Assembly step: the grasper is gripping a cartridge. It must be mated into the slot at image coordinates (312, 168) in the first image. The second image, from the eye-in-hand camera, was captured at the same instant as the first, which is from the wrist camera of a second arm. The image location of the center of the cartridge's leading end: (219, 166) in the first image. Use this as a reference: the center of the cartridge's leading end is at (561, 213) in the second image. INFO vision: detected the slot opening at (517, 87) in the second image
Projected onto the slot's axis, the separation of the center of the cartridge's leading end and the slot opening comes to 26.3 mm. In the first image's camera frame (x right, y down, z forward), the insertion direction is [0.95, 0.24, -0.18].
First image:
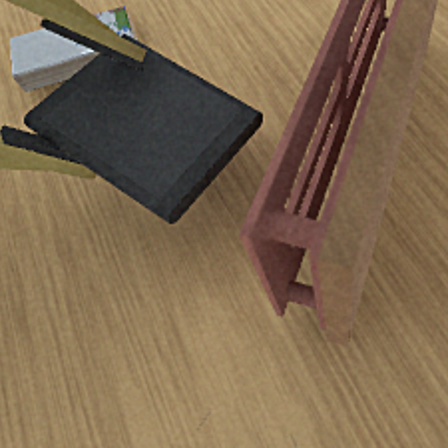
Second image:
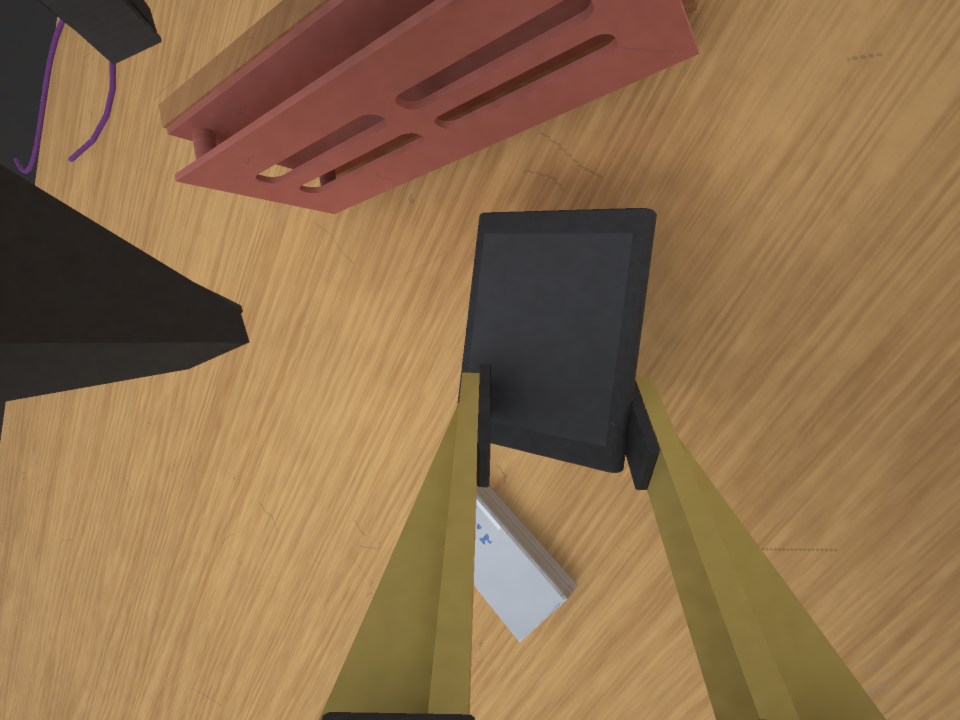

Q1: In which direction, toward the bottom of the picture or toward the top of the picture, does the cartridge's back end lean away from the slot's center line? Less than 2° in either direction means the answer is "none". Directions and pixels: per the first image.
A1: Up

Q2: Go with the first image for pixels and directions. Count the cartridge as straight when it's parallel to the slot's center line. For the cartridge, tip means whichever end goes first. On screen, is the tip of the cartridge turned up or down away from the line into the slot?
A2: down

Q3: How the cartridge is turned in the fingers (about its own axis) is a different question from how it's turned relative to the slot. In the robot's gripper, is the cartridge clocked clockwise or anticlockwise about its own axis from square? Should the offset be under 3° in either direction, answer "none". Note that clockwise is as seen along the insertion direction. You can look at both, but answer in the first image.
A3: Anticlockwise

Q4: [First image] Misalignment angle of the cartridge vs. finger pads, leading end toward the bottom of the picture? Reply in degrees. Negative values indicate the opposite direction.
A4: +6

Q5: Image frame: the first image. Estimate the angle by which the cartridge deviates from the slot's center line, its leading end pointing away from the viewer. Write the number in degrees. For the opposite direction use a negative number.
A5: -2

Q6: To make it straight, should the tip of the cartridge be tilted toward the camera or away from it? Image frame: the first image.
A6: The tip should be tilted 2° away from the camera.

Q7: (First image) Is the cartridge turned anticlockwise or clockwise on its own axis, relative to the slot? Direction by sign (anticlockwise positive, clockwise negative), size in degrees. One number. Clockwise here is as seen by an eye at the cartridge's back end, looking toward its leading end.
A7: -1

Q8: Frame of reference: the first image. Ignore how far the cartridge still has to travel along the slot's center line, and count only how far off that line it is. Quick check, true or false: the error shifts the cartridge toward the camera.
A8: False

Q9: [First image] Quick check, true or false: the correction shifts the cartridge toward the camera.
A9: True
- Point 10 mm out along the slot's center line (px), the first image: (274, 159)
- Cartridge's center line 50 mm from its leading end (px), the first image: (86, 82)
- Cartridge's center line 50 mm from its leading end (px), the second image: (533, 439)
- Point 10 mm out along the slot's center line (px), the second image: (526, 134)
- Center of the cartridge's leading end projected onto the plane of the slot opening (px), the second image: (540, 95)
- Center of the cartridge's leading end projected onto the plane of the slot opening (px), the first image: (311, 189)
